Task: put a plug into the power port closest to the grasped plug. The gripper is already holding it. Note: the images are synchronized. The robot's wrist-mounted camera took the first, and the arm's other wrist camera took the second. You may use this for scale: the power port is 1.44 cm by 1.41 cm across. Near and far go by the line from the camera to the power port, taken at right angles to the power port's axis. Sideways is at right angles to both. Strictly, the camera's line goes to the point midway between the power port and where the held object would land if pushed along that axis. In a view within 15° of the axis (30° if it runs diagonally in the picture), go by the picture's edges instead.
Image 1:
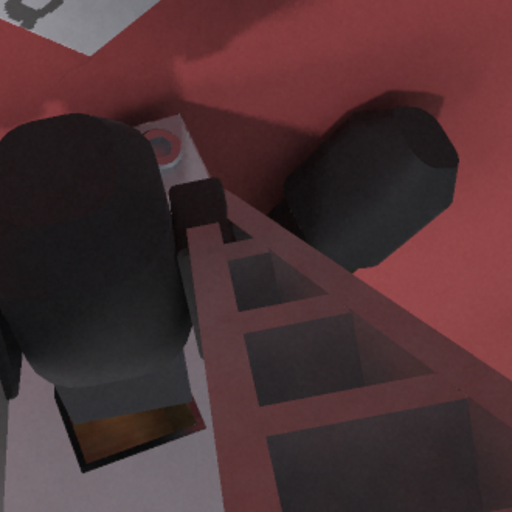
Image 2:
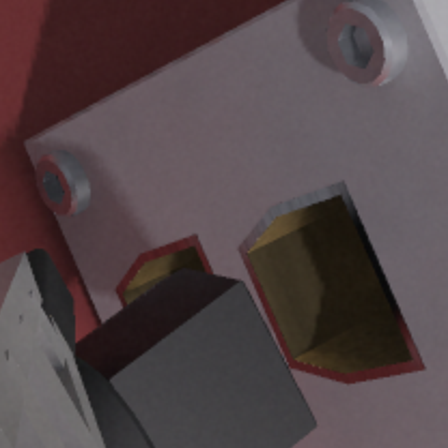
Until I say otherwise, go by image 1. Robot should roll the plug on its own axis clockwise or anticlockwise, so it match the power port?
anticlockwise
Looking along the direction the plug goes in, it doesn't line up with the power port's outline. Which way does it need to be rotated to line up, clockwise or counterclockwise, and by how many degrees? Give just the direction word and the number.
counterclockwise 14
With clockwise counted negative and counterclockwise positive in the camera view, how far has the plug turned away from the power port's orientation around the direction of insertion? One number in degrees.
-14°
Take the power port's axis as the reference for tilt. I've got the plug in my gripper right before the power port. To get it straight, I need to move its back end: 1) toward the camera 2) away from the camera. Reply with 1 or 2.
1
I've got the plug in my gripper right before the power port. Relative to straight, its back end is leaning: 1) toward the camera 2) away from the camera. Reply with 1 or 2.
2
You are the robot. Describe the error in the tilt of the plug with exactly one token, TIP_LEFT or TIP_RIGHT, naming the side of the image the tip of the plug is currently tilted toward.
TIP_RIGHT
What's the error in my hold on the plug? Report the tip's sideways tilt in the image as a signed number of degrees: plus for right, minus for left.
15°
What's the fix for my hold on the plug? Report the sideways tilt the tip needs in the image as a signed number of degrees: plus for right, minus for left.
-15°
